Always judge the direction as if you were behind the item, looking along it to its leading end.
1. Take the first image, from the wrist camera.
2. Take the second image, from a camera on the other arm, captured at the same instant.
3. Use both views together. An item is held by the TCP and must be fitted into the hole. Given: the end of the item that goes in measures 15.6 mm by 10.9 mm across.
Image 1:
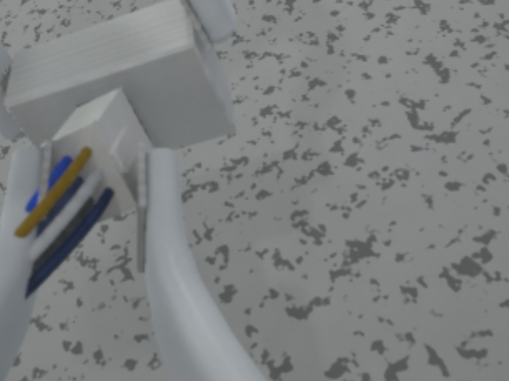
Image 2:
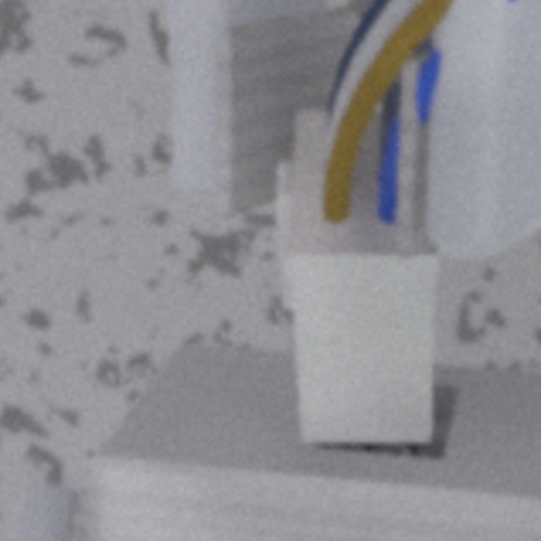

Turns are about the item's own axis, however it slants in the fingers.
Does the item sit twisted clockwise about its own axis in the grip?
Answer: No
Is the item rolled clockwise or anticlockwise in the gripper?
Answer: Anticlockwise
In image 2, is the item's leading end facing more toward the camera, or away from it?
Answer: Away
